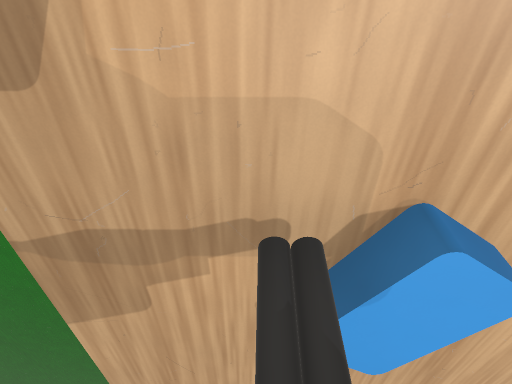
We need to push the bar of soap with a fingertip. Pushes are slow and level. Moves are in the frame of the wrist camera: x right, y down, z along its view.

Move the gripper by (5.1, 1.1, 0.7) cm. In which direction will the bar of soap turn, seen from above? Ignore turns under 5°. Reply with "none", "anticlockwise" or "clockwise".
clockwise

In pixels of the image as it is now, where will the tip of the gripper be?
(415, 273)

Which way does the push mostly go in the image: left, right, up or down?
right
